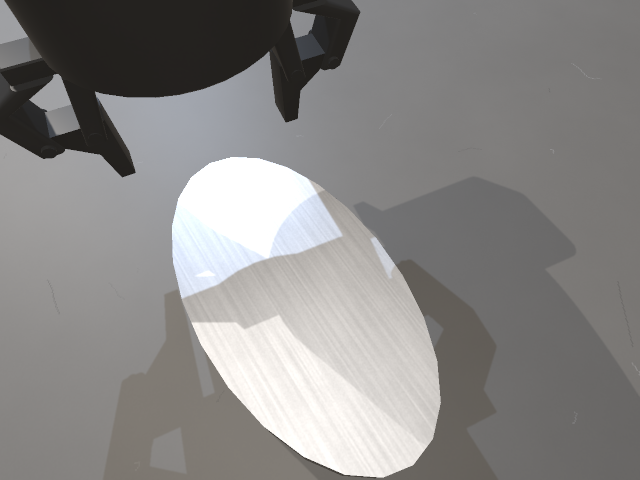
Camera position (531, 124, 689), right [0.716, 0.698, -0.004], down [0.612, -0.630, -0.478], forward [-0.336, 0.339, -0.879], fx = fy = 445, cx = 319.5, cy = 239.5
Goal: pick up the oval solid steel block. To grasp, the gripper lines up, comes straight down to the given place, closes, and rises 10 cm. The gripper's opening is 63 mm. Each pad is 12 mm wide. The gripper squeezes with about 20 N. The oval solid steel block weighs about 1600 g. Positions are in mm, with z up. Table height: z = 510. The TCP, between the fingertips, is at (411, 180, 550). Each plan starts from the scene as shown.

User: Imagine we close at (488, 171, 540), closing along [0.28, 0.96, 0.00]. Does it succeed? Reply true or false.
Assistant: false

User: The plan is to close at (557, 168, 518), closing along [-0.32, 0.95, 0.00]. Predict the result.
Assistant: The fingers miss it, and close on air.
